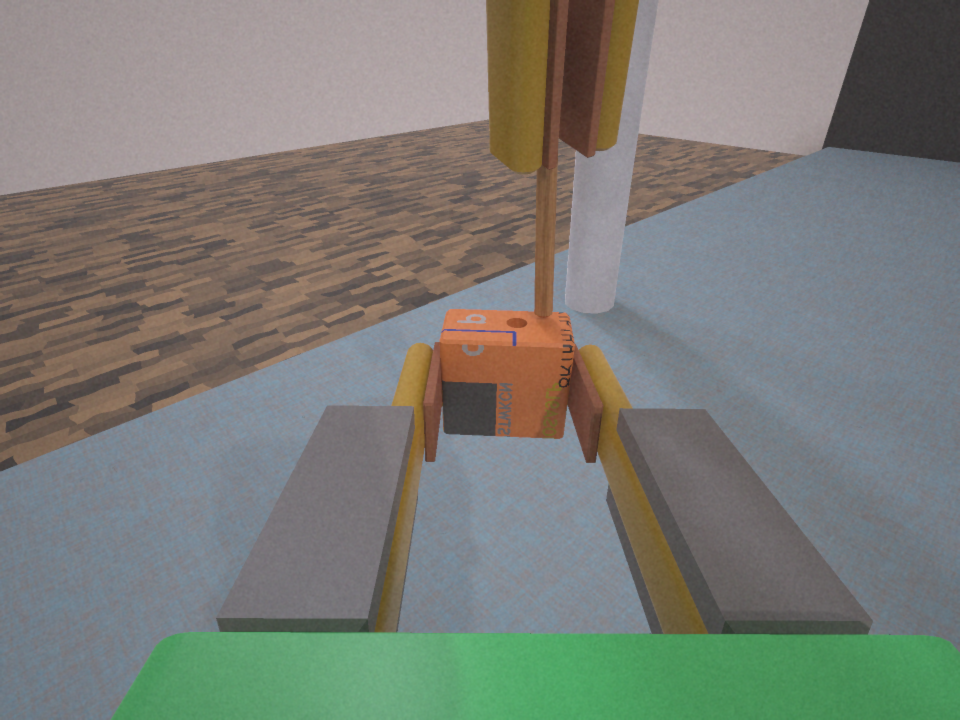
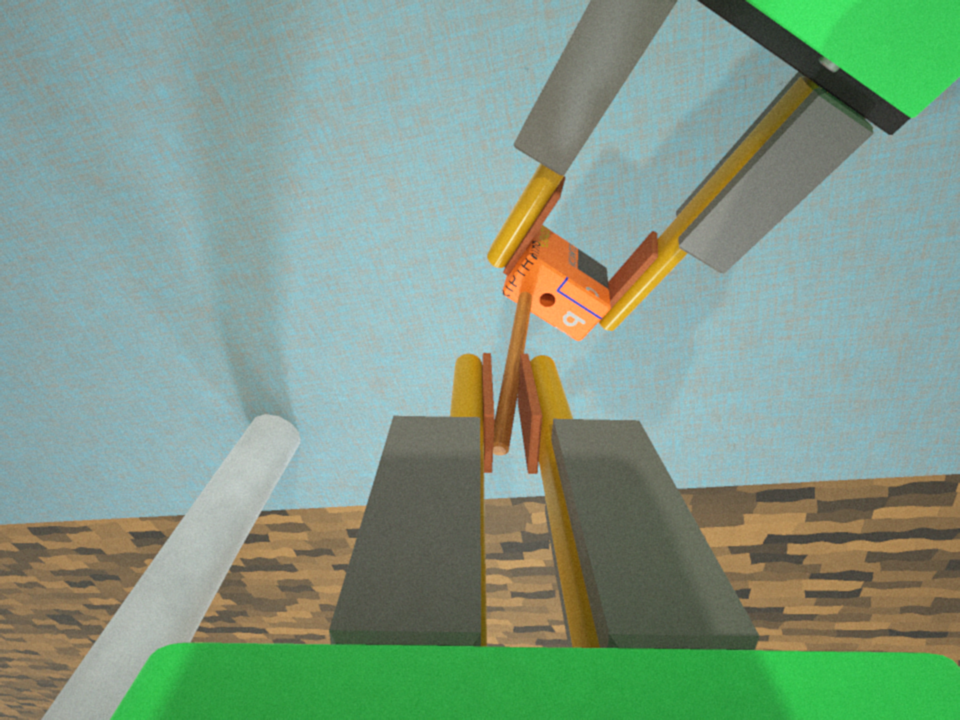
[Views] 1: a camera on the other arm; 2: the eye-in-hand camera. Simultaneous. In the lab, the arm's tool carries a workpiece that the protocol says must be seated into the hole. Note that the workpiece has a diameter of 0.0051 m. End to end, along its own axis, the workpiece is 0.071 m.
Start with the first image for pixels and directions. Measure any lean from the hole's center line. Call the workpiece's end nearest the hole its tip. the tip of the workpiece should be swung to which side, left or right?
left
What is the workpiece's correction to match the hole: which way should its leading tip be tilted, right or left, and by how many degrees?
Left, 2.9 degrees
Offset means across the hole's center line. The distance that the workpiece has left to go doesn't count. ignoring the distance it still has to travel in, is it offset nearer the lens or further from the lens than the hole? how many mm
further from the lens, 3 mm
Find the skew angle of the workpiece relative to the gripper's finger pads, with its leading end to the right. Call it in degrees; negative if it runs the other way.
-9.1
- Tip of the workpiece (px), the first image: (543, 315)
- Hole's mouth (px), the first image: (516, 322)
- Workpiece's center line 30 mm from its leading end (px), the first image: (546, 205)
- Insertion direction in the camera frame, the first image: [-0.01, 0.84, 0.54]
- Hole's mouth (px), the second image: (547, 300)
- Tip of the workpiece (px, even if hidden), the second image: (525, 296)
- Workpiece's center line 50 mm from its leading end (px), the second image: (508, 393)
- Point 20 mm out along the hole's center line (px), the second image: (544, 329)
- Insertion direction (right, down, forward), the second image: [0.16, -0.57, 0.81]
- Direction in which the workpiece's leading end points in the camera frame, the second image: [0.16, -0.64, 0.75]
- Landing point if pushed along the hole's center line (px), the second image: (525, 295)
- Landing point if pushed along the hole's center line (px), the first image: (543, 318)
